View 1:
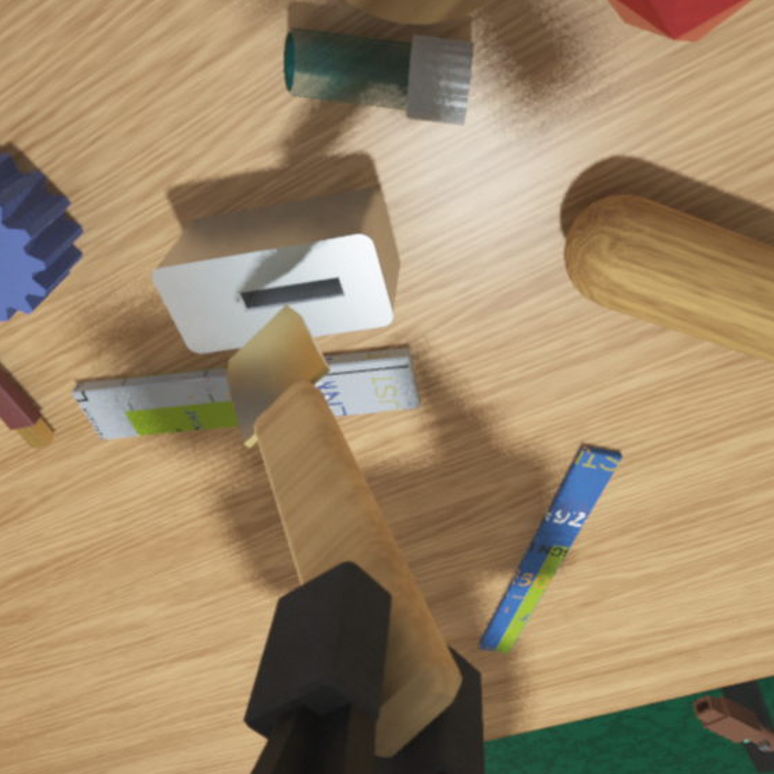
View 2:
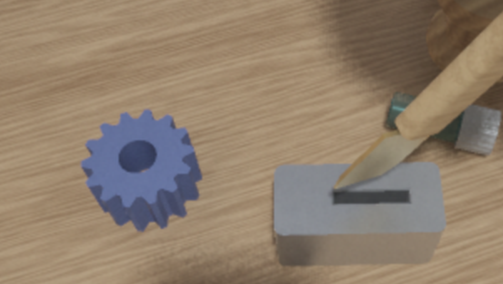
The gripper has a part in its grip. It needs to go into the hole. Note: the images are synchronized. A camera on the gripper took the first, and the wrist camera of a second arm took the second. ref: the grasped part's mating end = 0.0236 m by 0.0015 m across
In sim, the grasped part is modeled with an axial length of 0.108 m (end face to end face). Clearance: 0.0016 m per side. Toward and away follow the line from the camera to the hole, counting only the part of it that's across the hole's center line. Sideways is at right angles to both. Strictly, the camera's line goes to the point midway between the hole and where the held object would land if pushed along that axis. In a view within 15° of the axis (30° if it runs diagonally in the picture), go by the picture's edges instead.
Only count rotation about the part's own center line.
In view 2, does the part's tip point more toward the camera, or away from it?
away
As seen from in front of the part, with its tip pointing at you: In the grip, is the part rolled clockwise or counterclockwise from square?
clockwise
